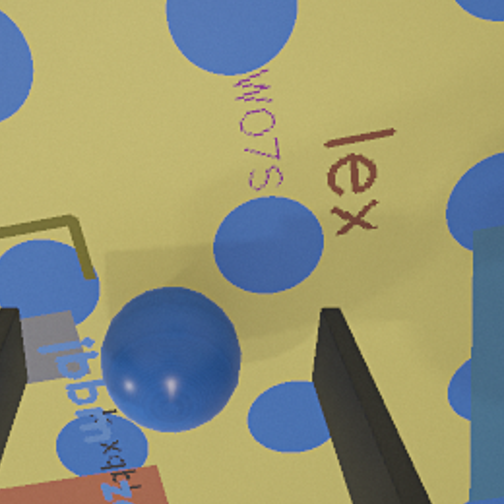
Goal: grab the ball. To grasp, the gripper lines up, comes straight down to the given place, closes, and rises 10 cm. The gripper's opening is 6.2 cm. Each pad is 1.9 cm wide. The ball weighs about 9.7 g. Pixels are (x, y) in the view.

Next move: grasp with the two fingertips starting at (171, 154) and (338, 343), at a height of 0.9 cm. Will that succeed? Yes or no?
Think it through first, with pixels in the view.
Way in: clear.
Between the pads: nothing. They close 0.4 cm to the side of it.
Answer: No
